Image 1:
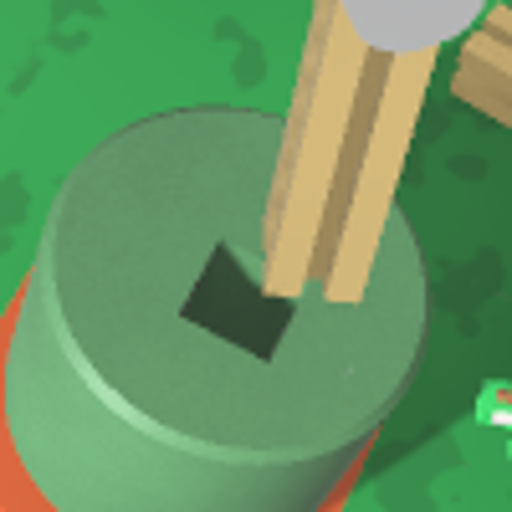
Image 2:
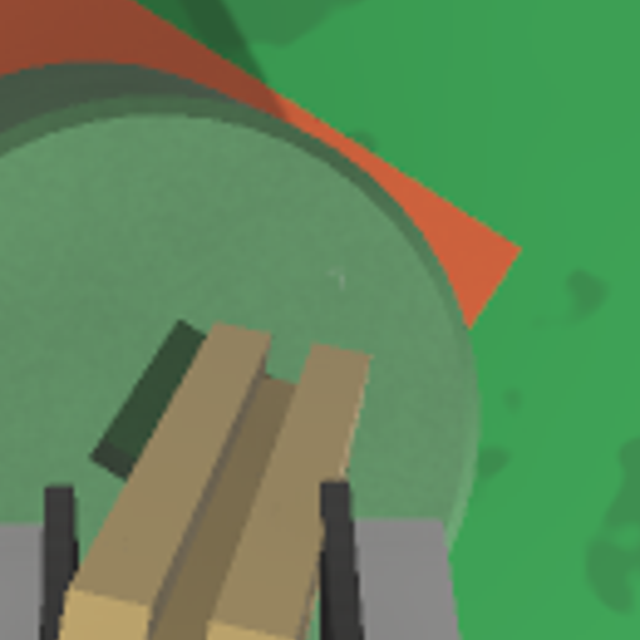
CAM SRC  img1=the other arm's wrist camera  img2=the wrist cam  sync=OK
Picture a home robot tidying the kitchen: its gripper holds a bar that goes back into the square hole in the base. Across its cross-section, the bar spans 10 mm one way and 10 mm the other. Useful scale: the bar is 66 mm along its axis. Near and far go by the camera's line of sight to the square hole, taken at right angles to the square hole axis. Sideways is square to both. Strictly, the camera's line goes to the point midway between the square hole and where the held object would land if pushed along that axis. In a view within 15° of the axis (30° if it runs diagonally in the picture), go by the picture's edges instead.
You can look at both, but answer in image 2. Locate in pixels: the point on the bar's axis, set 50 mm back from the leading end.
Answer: x=197, y=623
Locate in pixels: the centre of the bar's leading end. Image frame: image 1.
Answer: x=310, y=263
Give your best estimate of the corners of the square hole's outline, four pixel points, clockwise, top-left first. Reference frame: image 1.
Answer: x=220, y=237, x=309, y=284, x=269, y=363, x=177, y=315
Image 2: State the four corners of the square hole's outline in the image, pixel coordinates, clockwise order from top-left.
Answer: x=178, y=318, x=318, y=405, x=227, y=545, x=88, y=458
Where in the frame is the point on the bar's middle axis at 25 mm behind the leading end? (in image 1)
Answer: x=359, y=83
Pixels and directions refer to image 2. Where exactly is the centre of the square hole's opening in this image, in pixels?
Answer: x=203, y=432
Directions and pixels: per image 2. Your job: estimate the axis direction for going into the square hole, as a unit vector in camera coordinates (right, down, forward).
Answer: [-0.04, -0.10, 0.99]
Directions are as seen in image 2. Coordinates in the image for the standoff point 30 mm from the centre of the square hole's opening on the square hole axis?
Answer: x=289, y=526
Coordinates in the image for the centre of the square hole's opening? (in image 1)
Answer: x=244, y=299
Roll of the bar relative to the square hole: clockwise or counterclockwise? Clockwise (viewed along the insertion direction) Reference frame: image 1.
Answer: counterclockwise
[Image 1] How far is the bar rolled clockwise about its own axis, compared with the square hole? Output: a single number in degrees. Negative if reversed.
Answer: -22
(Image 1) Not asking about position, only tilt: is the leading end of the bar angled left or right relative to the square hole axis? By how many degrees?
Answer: right, 10 deg
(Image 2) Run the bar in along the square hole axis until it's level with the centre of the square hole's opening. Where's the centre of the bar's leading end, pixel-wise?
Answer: x=240, y=379
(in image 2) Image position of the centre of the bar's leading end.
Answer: x=277, y=413
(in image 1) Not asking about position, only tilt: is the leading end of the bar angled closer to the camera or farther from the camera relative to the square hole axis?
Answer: closer
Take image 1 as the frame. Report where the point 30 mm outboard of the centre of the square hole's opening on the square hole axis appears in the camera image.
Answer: x=316, y=161
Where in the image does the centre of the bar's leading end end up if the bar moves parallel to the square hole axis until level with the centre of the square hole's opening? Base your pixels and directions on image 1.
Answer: x=278, y=319
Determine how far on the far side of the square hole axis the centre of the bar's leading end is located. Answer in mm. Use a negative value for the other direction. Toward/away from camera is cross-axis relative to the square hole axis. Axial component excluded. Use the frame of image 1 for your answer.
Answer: -0.1
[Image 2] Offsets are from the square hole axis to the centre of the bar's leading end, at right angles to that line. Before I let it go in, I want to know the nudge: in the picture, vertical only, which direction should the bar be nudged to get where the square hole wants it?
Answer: Down
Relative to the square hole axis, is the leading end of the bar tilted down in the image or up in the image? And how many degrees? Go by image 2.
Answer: up, 2 deg
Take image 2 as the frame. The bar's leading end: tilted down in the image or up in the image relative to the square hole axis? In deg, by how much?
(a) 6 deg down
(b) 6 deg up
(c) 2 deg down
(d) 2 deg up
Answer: d
